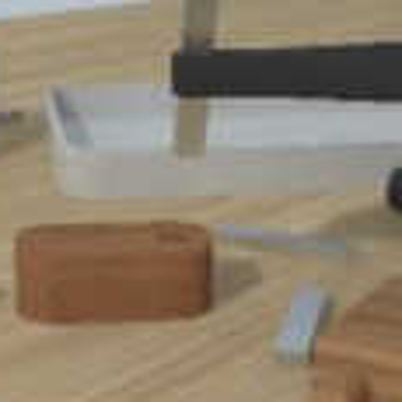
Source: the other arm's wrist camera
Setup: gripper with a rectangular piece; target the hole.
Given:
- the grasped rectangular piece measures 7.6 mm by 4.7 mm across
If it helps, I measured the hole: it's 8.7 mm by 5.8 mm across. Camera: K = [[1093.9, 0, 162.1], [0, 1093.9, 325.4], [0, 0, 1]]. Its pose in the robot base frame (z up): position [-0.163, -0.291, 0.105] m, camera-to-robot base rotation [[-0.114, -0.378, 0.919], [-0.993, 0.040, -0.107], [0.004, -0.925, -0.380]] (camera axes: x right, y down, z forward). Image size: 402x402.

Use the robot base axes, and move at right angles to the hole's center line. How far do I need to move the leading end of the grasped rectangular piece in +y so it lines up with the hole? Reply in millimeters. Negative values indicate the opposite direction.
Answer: 2.5

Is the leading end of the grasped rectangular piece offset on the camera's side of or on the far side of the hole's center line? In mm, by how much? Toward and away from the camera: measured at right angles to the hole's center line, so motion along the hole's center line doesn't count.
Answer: Hard to tell from this view: probably between 11.0 mm to the camera's side and 2.0 mm to the far side. A closer look or another angle would help.

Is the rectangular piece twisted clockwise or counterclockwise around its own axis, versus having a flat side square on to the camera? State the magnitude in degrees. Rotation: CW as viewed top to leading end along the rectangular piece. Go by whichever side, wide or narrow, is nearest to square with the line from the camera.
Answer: Hard to tell from this view: somewhere between 27° clockwise and 26° counterclockwise. I'd look again from closer, or from another side.

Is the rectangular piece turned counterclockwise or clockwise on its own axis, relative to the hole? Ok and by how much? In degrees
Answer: Unclear from this view: probably between 26° clockwise and 27° counterclockwise. A closer look or another angle would help.

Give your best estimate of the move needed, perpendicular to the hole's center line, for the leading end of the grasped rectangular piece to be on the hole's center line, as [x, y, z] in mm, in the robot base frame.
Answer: [6.1, 2.5, 0.0]

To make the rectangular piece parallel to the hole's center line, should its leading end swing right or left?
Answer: Right

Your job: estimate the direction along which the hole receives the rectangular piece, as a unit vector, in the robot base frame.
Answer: [0.00, 0.00, -1.00]

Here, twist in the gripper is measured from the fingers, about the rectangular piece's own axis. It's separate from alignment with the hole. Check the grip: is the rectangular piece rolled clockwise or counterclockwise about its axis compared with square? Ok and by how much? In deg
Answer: Unclear from this view: somewhere between 42° clockwise and 11° counterclockwise. I'd look again from closer, or from another side.

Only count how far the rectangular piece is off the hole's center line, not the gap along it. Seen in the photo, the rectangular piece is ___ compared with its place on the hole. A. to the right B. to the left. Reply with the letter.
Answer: A

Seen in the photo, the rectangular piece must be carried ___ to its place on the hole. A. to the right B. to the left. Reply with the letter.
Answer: B
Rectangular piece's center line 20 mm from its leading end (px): (195, 75)
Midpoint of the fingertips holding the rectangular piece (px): (172, 73)
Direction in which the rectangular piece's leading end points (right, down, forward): [-0.06, 0.86, 0.50]
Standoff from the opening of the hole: 23.6 mm
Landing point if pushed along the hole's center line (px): (187, 244)
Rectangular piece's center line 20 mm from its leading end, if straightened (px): (189, 72)
